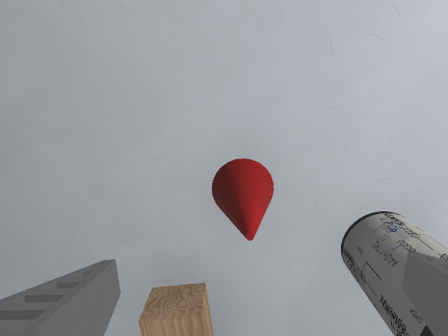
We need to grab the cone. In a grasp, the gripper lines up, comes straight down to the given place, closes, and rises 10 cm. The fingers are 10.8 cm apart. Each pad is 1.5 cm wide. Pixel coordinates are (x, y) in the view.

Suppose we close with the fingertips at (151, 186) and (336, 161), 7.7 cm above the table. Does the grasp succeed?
No
